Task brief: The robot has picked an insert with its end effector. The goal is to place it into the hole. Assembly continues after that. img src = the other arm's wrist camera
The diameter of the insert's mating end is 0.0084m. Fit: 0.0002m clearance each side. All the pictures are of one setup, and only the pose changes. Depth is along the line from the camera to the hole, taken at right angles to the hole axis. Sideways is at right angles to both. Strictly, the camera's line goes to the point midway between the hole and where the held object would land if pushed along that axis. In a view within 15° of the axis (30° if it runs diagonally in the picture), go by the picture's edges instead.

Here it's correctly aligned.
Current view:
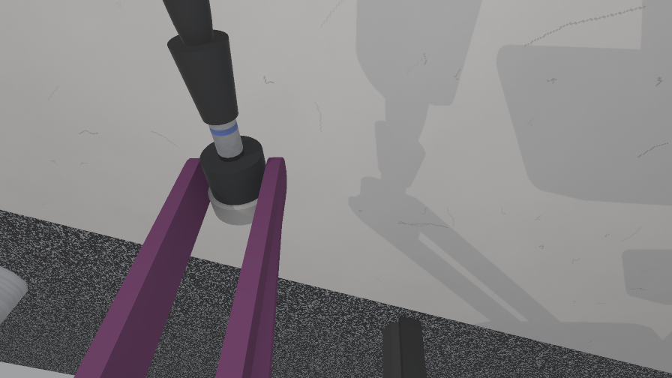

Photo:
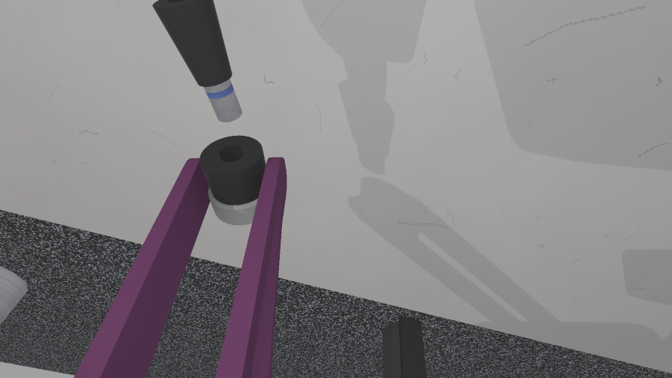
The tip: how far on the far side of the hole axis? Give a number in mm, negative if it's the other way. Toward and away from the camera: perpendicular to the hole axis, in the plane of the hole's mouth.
8.0

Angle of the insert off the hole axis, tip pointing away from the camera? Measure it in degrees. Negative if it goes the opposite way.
-3

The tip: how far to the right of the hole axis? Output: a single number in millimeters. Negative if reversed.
2.9
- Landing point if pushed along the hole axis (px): (236, 138)
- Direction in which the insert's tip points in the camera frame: [0.14, 0.72, 0.68]

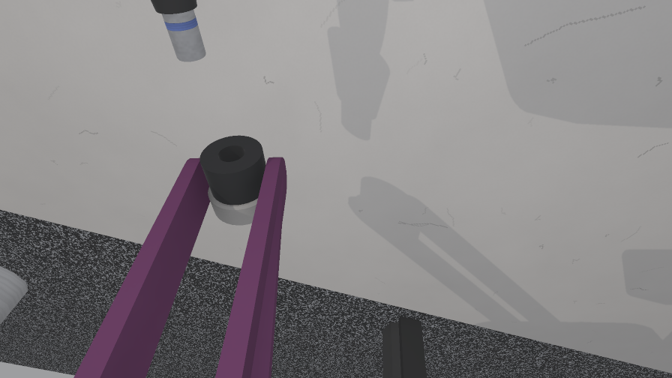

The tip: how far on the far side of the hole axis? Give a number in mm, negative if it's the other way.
12.4

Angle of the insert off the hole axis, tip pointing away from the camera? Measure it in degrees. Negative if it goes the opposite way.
0

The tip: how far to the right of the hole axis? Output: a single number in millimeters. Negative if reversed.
-2.9
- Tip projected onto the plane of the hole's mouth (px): (217, 135)
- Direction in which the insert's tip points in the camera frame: [0.02, 0.72, 0.70]

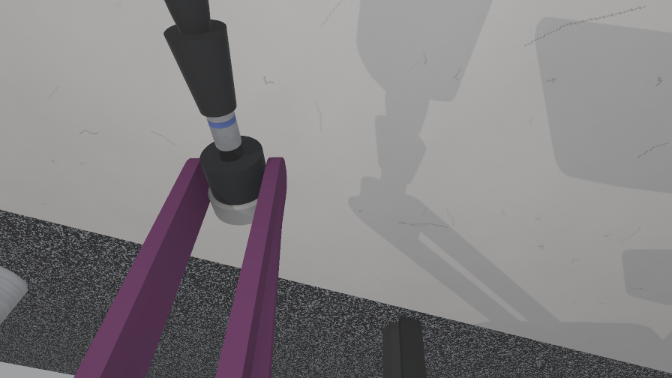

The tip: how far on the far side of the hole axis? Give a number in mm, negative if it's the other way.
0.1

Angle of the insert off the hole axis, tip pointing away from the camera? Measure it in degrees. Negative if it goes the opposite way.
0

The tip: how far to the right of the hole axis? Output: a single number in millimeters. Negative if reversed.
0.1
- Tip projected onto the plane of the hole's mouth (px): (231, 153)
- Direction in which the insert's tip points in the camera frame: [0.02, 0.72, 0.70]

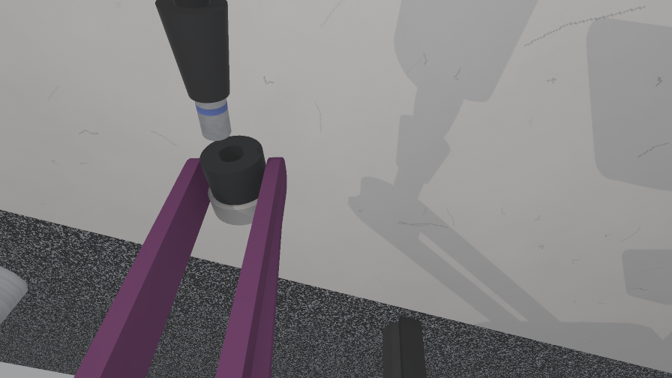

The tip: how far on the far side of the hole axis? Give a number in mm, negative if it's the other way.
-4.7

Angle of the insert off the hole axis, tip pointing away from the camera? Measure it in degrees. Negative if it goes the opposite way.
3

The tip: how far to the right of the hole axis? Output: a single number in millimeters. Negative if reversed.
-2.4
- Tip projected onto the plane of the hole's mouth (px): (226, 163)
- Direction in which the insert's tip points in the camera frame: [-0.09, 0.71, 0.70]

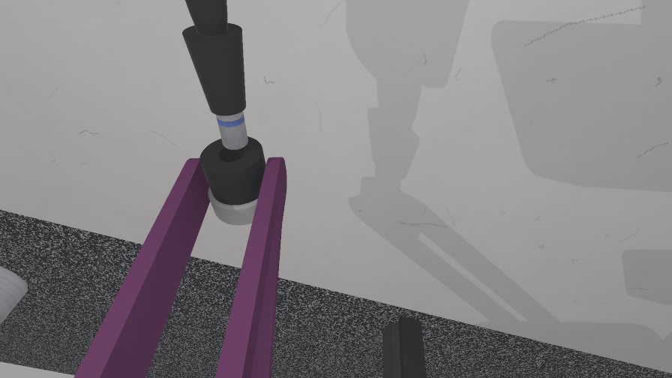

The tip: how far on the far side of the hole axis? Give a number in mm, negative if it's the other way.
2.4

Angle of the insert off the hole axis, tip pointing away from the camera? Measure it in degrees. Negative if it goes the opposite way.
-1

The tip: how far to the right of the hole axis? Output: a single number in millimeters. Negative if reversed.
2.2
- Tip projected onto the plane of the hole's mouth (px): (237, 147)
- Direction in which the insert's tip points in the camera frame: [-0.02, 0.75, 0.67]
